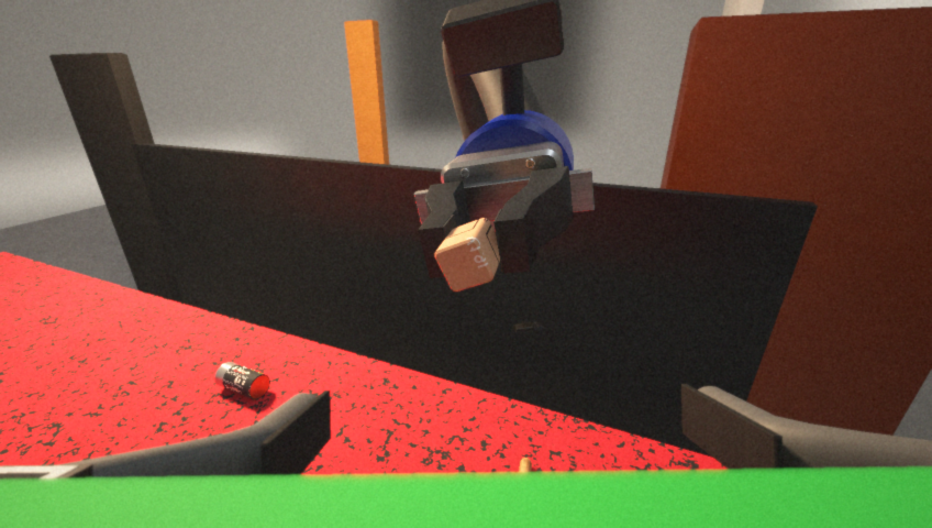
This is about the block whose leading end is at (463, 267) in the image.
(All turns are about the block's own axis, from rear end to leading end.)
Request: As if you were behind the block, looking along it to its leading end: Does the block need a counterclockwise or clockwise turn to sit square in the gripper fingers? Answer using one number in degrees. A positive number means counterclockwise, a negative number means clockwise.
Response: 14

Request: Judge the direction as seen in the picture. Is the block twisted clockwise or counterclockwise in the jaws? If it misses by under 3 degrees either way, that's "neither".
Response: counterclockwise

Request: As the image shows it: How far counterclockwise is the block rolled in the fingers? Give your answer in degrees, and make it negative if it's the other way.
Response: 14
